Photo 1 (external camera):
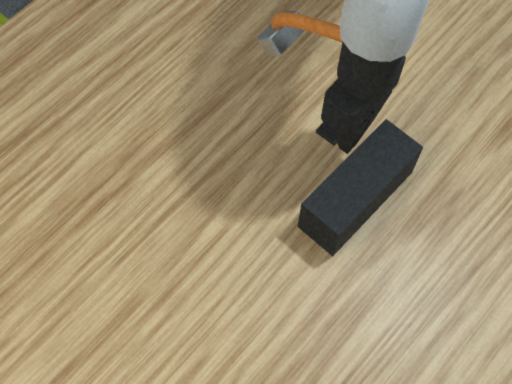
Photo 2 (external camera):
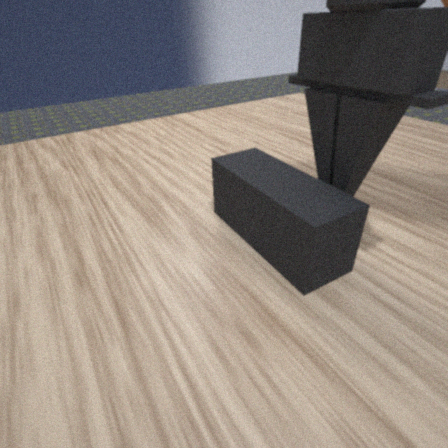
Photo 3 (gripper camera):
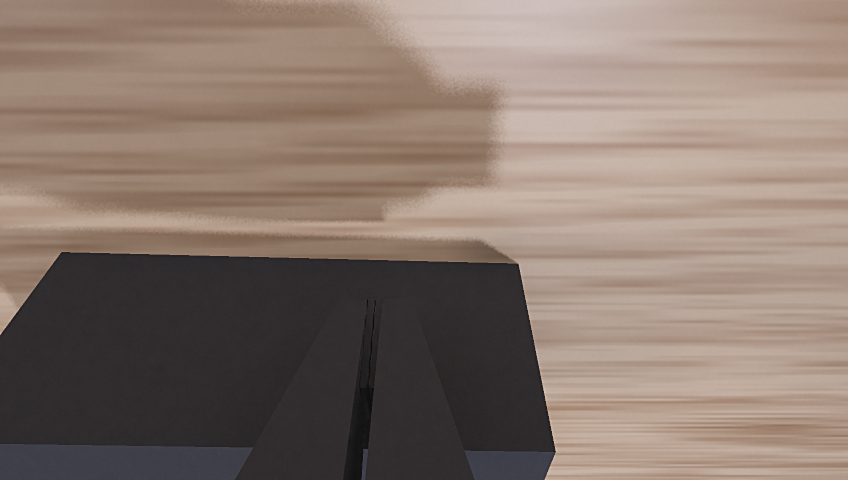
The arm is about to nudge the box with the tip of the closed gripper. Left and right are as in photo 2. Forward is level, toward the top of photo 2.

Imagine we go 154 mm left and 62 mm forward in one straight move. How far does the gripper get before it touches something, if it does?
About 7 mm
